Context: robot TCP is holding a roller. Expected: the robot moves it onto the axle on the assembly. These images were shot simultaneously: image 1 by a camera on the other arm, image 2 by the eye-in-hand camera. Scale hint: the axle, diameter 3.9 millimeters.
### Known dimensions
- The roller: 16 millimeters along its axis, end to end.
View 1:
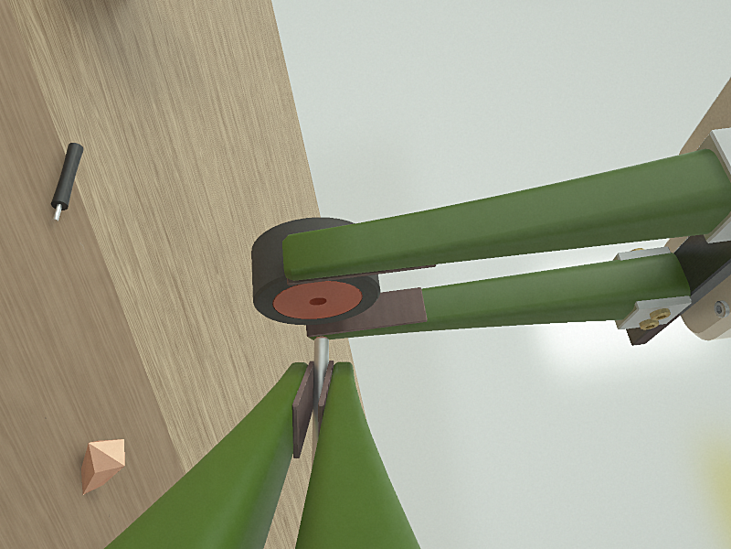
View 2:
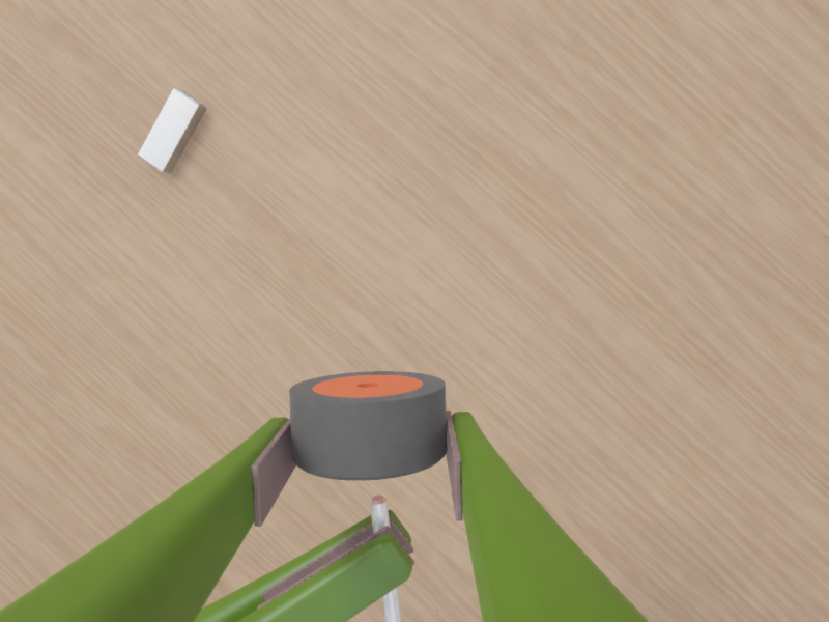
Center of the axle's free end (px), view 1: [321, 337]
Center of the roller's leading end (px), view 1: [317, 301]
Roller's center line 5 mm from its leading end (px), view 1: [316, 284]
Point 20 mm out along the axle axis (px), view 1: [322, 267]
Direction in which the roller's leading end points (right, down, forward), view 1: [0.12, 0.88, -0.45]
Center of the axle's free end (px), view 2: [377, 497]
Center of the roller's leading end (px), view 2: [370, 454]
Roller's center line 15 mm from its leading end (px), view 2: [368, 388]
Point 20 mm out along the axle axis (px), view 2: [367, 414]
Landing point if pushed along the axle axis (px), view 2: [375, 495]
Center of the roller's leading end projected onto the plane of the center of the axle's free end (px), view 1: [317, 337]

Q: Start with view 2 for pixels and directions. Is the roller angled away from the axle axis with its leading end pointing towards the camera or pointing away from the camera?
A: Towards

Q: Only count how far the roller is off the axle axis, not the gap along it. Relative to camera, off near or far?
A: Far

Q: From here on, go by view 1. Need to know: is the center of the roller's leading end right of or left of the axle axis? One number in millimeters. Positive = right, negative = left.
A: -1.2

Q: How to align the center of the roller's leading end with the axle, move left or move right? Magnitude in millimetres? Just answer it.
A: Right, 1.2 mm
